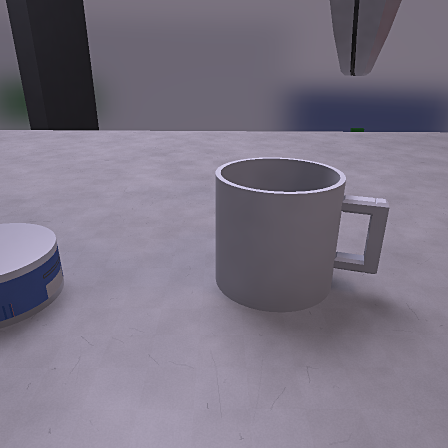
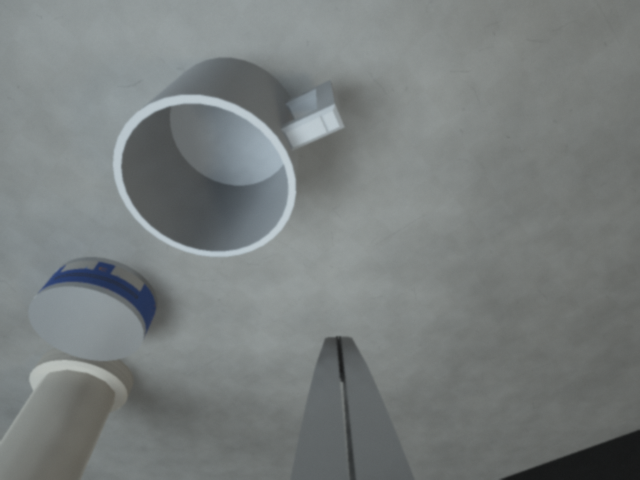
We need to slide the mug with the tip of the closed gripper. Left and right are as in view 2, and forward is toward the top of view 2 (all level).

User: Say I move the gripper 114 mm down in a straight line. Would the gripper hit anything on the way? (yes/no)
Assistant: no
